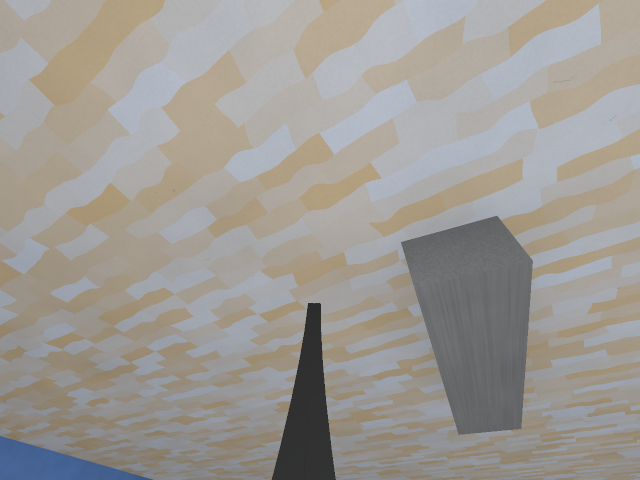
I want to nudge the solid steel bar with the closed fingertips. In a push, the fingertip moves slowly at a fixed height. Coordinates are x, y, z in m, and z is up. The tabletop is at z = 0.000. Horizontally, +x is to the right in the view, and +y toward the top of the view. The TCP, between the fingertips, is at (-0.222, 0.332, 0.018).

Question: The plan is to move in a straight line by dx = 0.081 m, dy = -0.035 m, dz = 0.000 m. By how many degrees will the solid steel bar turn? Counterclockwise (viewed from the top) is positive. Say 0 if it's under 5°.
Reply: -13

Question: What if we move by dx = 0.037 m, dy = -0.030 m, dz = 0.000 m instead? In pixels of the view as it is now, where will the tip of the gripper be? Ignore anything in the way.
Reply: (384, 348)

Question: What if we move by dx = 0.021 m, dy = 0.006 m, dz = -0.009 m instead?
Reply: (358, 290)
